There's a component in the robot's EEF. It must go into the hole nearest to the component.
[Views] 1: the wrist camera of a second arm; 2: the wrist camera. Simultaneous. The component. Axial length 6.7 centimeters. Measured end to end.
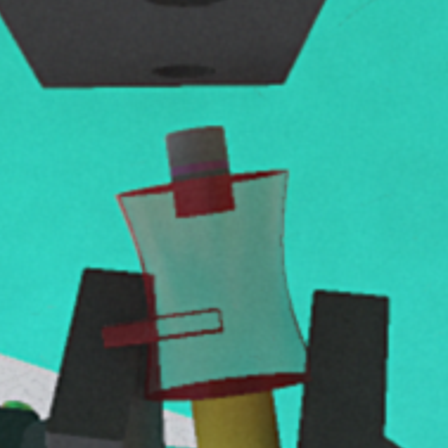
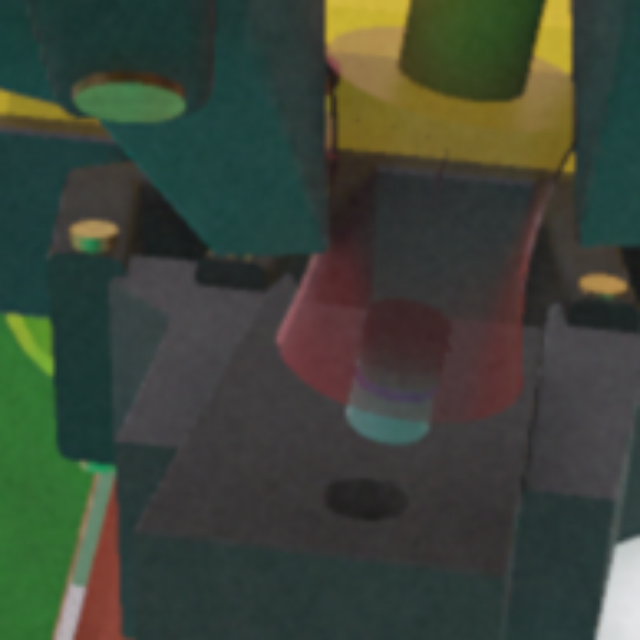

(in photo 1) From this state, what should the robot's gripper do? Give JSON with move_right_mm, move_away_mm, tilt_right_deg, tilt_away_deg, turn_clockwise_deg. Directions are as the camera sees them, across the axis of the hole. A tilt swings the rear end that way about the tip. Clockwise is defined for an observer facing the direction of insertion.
{"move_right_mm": -1.1, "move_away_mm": 0.6, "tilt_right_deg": -8, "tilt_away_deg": -3, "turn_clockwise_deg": 0}
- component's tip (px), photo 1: [194, 130]
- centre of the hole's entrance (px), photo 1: [183, 71]
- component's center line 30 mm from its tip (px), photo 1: [237, 437]
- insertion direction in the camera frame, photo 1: [0.00, -1.00, 0.06]
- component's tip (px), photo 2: [386, 422]
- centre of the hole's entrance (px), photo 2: [366, 498]
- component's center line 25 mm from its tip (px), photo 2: [461, 75]
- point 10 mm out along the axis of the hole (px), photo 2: [374, 370]
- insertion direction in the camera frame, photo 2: [-0.06, 0.86, 0.51]
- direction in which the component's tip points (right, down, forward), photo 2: [-0.19, 0.81, 0.56]
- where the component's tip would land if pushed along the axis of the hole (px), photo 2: [382, 496]
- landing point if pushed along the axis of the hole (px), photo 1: [193, 70]
